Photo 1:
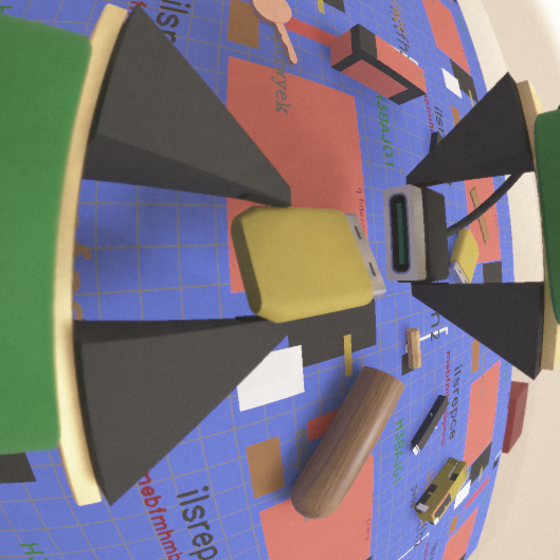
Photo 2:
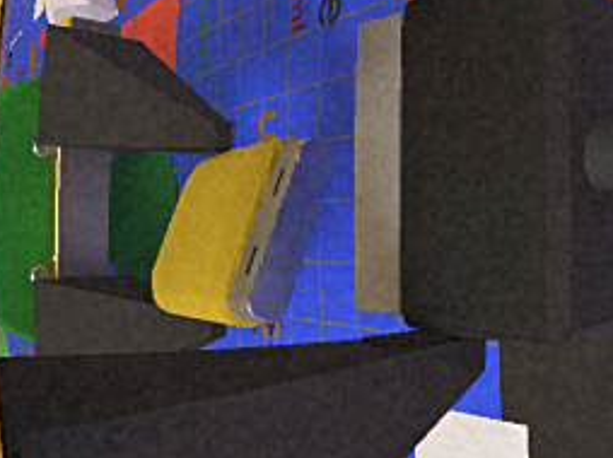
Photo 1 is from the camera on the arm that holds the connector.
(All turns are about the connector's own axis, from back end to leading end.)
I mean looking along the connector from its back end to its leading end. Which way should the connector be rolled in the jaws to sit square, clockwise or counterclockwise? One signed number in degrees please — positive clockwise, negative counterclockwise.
23
